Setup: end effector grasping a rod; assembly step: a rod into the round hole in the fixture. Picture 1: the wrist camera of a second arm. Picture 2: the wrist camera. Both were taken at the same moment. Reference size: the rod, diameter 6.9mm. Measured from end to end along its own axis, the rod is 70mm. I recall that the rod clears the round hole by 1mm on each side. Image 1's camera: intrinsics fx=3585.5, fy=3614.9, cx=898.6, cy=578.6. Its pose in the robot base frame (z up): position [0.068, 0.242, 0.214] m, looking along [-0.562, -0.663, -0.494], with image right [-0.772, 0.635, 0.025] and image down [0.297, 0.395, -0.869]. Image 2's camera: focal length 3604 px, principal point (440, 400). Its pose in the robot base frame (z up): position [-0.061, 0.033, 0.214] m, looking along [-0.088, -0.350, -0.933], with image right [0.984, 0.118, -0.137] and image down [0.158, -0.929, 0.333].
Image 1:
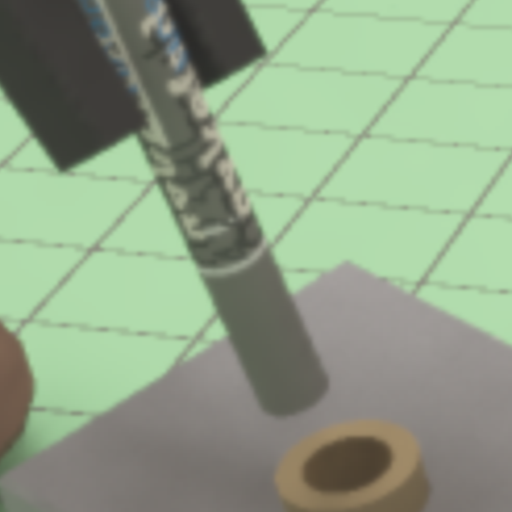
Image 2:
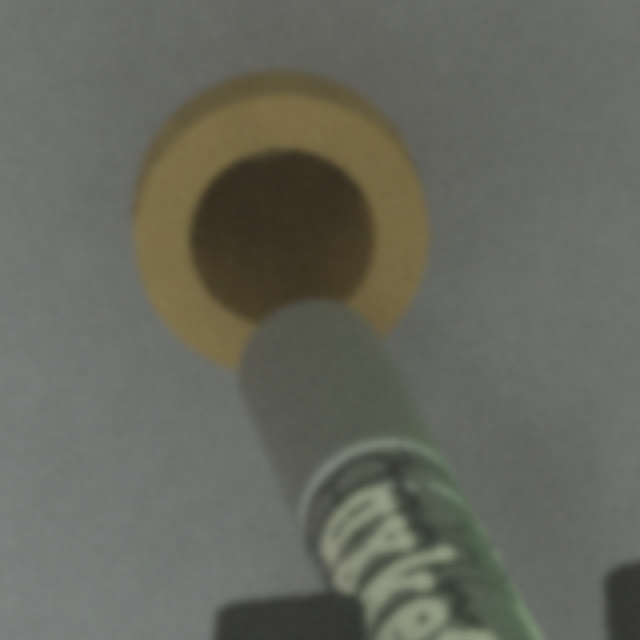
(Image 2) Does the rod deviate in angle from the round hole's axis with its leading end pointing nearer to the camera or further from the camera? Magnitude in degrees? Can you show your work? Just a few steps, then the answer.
Leading end at (312, 371)
20 mm back along its center line: (396, 548)
If it were straight, that would be at (343, 537)
The difference has a component of 20.8 px further from the camera
At about 23.01 px/mm, that's 20.8 / 23.01 = 0.9 mm
Its back end leans asin(0.9 / 20) = 3° that way, so its leading end points nearer to the camera
Final answer: Nearer, 3 degrees
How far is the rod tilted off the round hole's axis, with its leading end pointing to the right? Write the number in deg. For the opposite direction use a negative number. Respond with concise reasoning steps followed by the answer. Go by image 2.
Leading end at (312, 371)
20 mm back along its center line: (396, 548)
If it were straight, that would be at (343, 537)
The difference has a component of 50.7 px to the right
At about 24.92 px/mm, that's 50.7 / 24.92 = 2.0 mm
Its back end leans asin(2.0 / 20) = 6° that way, so its leading end points to the left
Final answer: -6
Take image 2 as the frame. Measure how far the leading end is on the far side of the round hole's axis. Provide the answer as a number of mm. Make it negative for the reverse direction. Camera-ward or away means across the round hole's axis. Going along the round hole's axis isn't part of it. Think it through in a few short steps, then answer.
Image 2: leading end at (312, 371), round hole at (282, 238)
Image 1: leading end at (294, 392), round hole at (347, 464)
Let g be the gap along the axis, d the offset away from image 2's camera, and s the offset to the right in image 2
s ≈ 0.3 mm
In image 2 it looks 6.2 mm out along the axis: 0.3 g + 0.95 d = 6.2
In image 1 it looks 7.8 mm out along the axis: 0.82 g + 0.44 d - 0.36 s = 7.8
Solving: g = 7.4 mm, d = 4.2 mm
Final answer: 4.2
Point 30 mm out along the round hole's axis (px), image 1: (268, 196)
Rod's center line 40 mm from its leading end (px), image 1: (135, 40)
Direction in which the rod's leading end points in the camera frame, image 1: [0.23, 0.72, 0.66]
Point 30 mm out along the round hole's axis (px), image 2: (323, 468)
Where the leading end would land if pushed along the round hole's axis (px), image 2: (303, 319)
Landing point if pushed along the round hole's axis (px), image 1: (313, 455)
